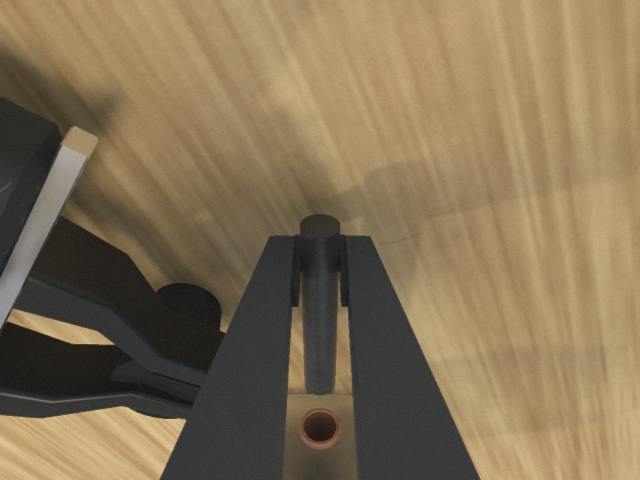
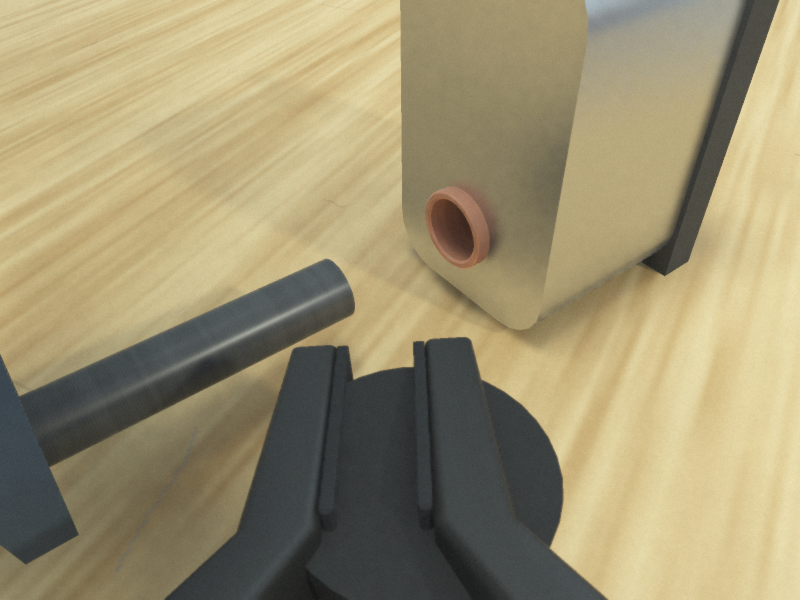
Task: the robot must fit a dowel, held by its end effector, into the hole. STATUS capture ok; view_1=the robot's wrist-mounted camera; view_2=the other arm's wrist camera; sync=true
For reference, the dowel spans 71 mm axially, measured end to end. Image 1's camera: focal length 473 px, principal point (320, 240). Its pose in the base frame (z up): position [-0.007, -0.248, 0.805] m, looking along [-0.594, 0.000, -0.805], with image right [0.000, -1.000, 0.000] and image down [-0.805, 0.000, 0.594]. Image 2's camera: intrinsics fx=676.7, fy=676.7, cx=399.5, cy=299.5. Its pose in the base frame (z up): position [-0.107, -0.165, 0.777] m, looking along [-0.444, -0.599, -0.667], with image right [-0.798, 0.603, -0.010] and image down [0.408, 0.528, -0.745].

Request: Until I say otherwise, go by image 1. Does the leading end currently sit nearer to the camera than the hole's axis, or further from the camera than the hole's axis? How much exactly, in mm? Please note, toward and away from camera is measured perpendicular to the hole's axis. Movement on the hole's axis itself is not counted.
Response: 0.6 mm further
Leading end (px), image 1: (320, 382)
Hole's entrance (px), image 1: (320, 425)
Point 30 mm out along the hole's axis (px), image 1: (320, 378)
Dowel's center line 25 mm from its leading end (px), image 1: (320, 335)
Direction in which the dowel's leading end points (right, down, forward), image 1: [0.00, 0.80, 0.59]
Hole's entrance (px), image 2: (450, 231)
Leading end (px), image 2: (337, 287)
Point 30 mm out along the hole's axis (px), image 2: (323, 291)
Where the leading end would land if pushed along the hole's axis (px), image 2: (450, 233)
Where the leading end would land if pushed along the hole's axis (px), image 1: (320, 424)
